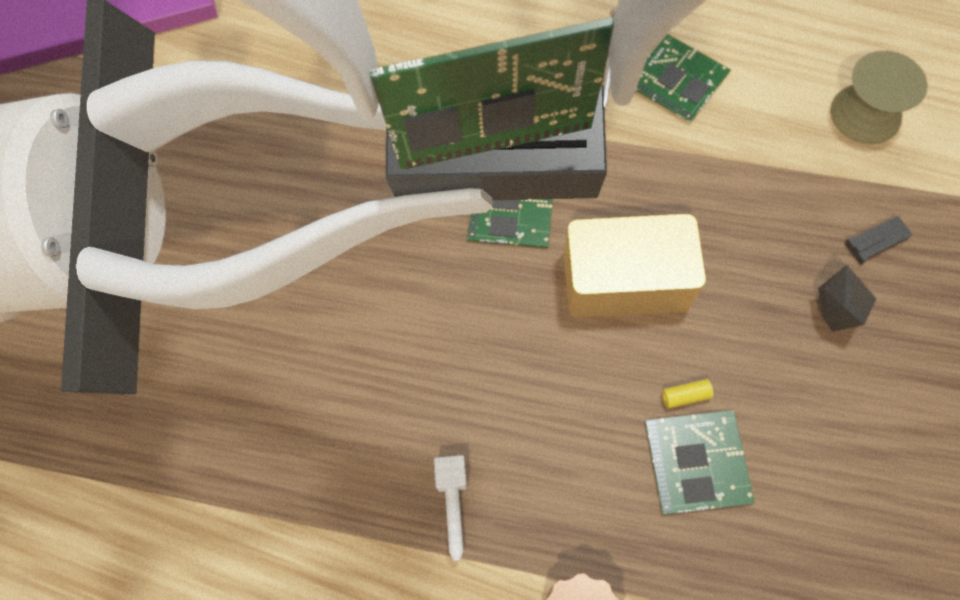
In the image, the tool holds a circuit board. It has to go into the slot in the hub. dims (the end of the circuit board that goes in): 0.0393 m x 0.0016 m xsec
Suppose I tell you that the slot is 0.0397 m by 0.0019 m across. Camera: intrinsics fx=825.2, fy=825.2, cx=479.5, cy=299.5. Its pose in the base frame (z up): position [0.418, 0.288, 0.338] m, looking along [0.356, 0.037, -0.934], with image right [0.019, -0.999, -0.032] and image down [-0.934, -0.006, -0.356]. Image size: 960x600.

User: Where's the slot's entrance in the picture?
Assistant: [494, 145]
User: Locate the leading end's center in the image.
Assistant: [495, 146]
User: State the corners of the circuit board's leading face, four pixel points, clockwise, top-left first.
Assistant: [400, 163], [588, 122], [590, 129], [401, 170]
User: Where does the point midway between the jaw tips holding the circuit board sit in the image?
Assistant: [493, 79]
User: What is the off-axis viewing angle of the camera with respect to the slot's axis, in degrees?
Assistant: 20 deg
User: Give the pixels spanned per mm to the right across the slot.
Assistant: 4.6
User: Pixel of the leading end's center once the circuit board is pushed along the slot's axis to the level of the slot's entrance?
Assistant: [496, 163]
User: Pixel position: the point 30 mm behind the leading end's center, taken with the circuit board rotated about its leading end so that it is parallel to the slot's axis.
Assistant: [492, 84]
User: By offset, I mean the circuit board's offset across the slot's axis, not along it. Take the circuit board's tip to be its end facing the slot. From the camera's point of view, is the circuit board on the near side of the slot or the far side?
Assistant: The near side.
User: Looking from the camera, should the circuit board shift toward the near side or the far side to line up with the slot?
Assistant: Far side
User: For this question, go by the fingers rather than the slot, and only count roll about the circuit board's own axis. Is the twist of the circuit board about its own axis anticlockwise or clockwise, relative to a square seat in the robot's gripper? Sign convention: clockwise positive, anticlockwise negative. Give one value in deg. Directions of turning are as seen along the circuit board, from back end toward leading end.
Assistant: -10
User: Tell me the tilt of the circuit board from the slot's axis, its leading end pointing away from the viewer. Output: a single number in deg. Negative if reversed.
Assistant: -4
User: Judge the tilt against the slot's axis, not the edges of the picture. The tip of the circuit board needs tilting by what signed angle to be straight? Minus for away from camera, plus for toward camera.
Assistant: -4°
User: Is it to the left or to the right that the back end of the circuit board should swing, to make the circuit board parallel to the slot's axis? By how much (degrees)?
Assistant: 0 deg
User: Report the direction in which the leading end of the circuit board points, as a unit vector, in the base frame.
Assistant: [0.14, 0.00, -0.99]
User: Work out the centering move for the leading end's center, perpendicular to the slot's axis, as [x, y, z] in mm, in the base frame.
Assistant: [3.8, 0.4, 0.8]
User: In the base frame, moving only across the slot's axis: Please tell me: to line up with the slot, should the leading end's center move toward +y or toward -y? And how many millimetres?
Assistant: +y, 0.4 mm
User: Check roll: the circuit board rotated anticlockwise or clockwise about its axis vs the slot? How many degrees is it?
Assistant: Anticlockwise, 12 deg
